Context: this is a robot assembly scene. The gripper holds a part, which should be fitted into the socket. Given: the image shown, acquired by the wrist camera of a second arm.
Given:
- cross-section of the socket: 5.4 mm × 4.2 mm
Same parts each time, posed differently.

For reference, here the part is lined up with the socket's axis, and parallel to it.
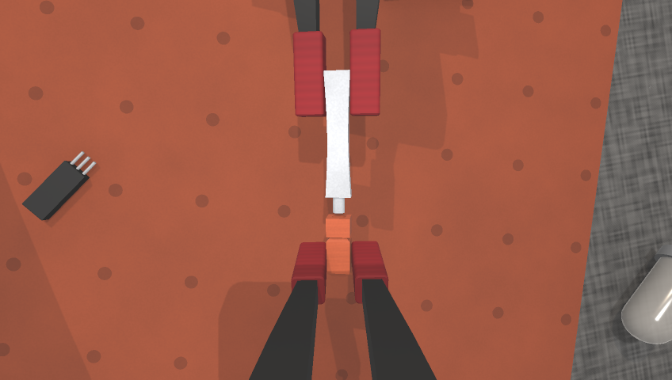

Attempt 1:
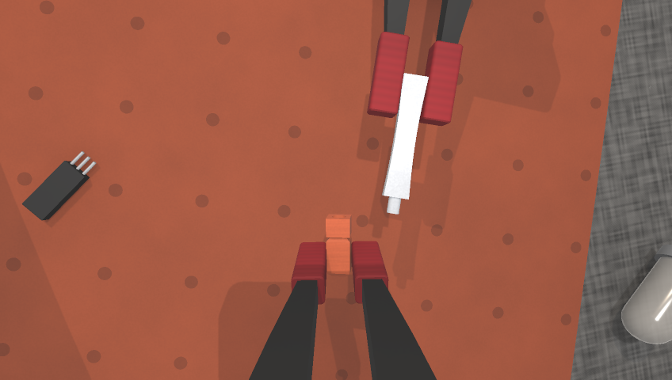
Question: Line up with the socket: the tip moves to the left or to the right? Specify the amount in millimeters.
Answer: 21 mm left
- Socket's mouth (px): (338, 216)

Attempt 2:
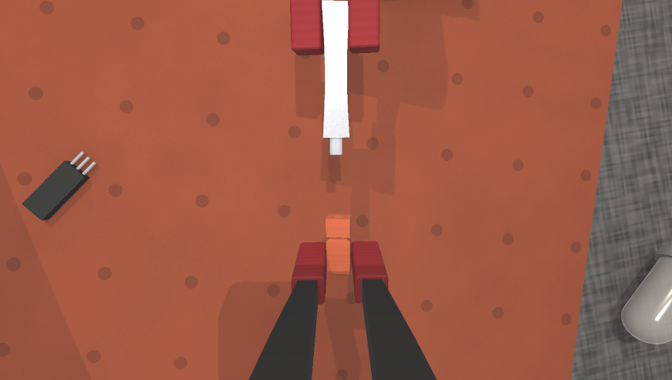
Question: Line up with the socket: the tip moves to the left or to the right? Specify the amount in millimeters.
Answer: 1 mm right
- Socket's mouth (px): (338, 216)

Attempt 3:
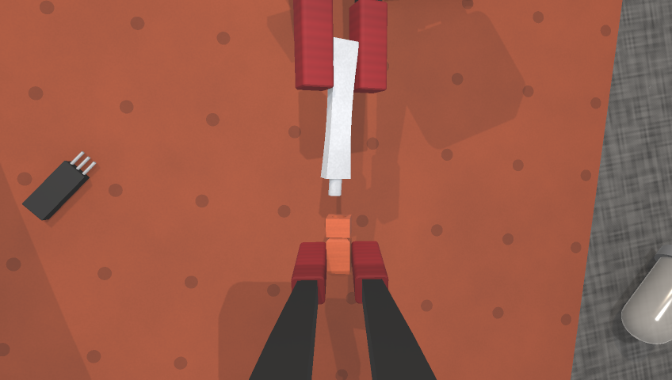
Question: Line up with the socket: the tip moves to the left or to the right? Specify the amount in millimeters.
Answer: 1 mm right
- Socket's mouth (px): (338, 216)

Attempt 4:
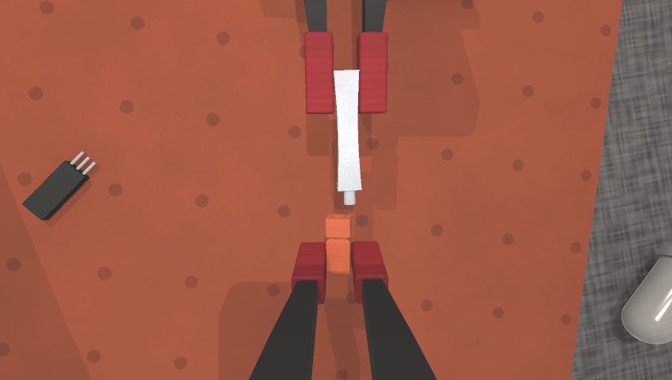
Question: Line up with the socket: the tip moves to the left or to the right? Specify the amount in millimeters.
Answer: 4 mm left
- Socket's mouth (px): (338, 216)

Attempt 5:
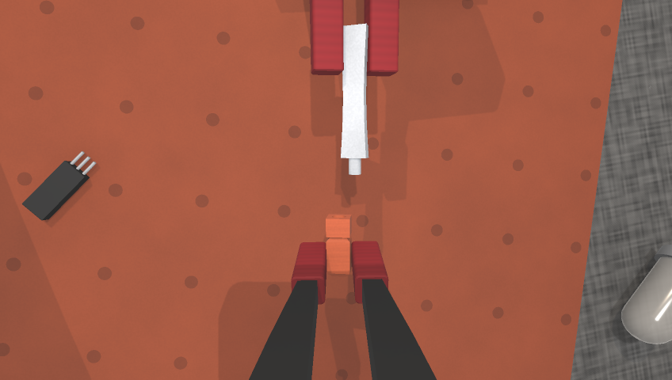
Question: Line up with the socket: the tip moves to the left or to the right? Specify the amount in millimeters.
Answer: 6 mm left
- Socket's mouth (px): (338, 216)

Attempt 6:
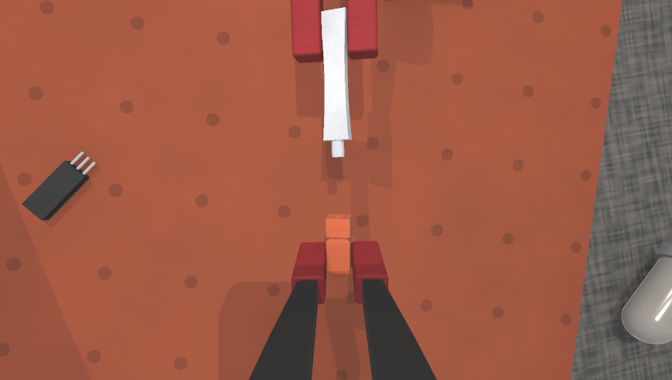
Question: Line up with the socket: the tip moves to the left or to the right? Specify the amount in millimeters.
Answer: 0 mm
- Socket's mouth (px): (338, 216)

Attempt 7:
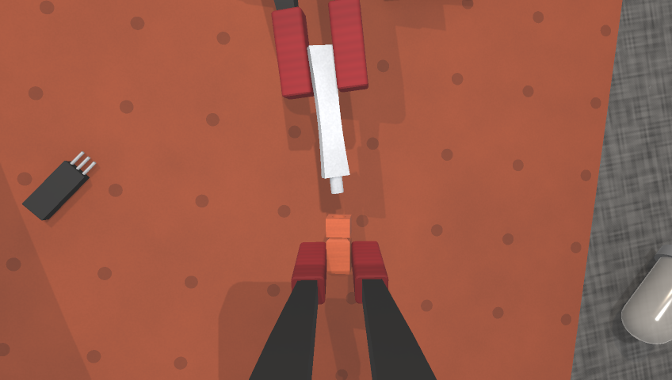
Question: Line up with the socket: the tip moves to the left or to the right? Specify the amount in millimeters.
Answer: 0 mm
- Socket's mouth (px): (338, 216)
